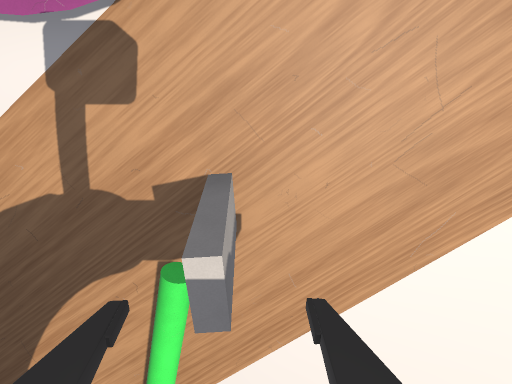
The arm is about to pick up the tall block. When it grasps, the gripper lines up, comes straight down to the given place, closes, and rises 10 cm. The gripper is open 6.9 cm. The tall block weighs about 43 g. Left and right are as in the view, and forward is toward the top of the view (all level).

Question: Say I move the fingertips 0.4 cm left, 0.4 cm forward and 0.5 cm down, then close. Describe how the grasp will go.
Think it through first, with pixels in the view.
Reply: Open fingertips: (123, 287) and (295, 286)
Their height above the table: 8.3 cm
Way in: clear.
The fingers overlap it by 0.5 cm from their tips.
Width at the pads: 1.4 cm
Once gripped, the pads press on it head-on.
Weight: about 43 g
Center of mass: (217, 236), 0.1 cm horizontally from the middle of where it's gripped
The pads can hold that.
Answer: It's held firmly, and lifts cleanly.

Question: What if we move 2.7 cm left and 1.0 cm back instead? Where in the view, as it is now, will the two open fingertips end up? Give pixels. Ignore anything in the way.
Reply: (65, 324) and (239, 322)

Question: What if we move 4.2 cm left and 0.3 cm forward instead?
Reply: (16, 300) and (198, 298)

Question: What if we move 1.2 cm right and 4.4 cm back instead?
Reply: (172, 380) and (326, 377)

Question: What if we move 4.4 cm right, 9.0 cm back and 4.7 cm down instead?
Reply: (246, 359) and (352, 357)

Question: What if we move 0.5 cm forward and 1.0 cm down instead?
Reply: (135, 277) and (302, 275)

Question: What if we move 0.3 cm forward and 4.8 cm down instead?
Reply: (159, 233) and (290, 233)

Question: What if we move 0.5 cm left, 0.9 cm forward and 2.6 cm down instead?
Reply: (134, 246) and (285, 245)
